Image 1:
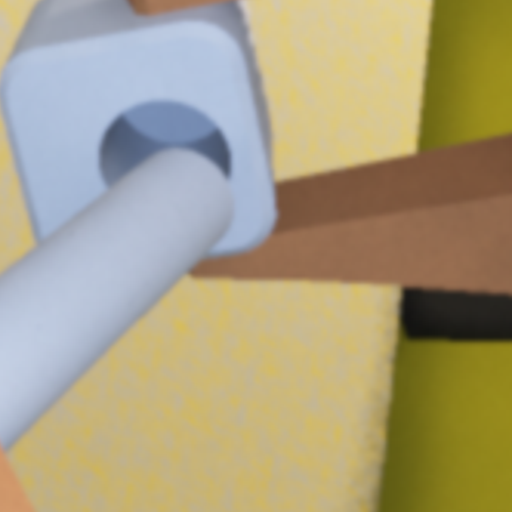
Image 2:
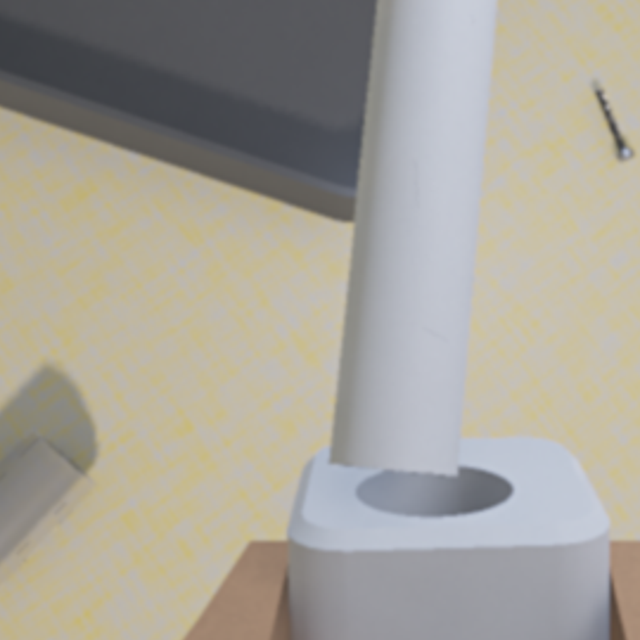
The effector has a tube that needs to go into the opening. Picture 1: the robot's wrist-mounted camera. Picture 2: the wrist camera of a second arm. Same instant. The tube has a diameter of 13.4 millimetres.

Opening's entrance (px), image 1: [164, 161]
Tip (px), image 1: [183, 199]
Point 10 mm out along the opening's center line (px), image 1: [159, 193]
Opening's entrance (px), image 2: [434, 489]
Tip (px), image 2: [392, 470]
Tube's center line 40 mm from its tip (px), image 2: [427, 102]
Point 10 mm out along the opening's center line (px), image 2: [433, 396]
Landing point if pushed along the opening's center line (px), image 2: [393, 495]
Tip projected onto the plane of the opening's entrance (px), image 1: [184, 190]
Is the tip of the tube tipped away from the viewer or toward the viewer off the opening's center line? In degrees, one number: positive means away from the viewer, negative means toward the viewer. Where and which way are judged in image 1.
1
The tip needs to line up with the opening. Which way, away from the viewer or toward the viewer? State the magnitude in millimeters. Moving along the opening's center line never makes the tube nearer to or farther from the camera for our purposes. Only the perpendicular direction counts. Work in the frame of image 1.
Toward, 3.6 mm
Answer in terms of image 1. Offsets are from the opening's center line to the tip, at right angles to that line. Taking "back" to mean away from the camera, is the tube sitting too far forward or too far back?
too far back
